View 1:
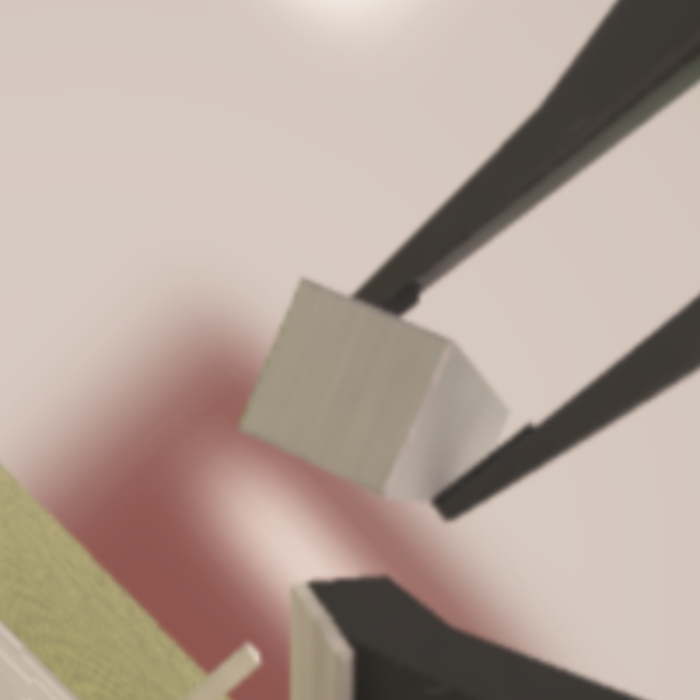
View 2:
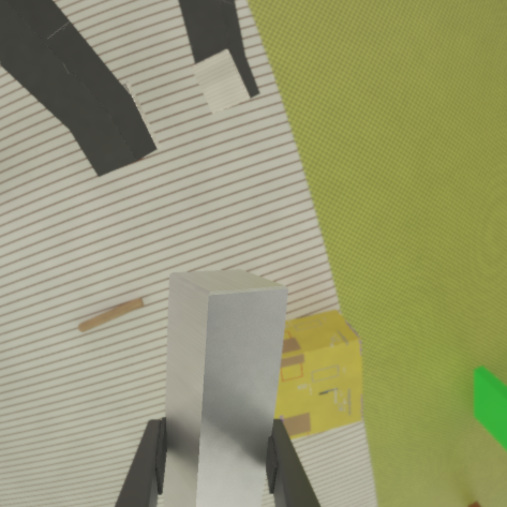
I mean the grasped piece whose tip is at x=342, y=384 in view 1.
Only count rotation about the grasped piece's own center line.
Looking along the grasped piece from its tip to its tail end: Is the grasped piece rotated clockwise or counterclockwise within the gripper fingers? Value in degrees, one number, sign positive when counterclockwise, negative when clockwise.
28
